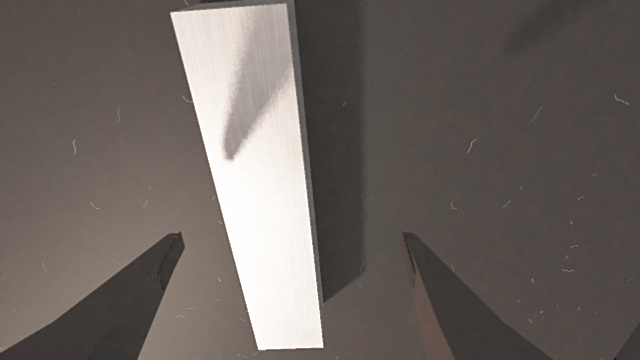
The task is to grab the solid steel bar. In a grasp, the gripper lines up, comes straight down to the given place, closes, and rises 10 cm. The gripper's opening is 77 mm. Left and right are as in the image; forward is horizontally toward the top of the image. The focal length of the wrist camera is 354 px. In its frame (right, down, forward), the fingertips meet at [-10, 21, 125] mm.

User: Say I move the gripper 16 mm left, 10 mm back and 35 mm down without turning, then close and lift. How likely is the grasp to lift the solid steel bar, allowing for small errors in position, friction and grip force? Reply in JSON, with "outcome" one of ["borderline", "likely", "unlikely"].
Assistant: {"outcome": "likely"}

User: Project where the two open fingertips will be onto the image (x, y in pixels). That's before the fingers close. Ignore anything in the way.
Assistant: [178, 205] and [347, 205]

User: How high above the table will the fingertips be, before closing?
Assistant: 15 mm

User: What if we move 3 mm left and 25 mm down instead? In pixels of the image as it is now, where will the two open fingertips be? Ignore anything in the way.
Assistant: [195, 199] and [381, 198]

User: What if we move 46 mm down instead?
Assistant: [216, 174] and [382, 173]

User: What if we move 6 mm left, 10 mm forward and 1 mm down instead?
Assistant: [162, 214] and [386, 214]

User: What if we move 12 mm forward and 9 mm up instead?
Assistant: [166, 230] and [410, 229]
